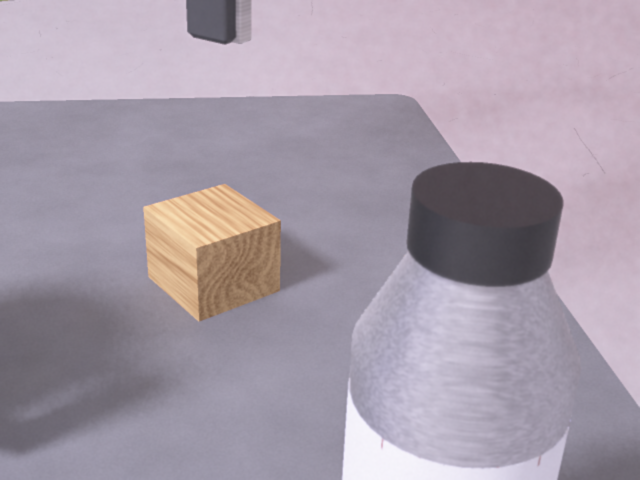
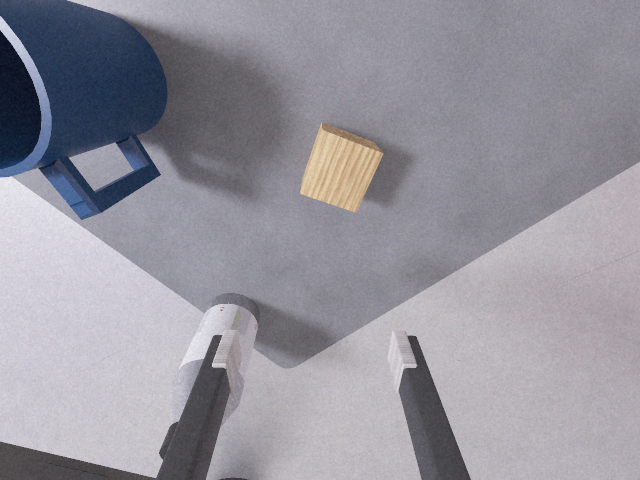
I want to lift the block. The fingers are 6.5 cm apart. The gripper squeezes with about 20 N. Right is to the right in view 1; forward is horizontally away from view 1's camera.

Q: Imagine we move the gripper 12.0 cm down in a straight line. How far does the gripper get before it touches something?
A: All the way
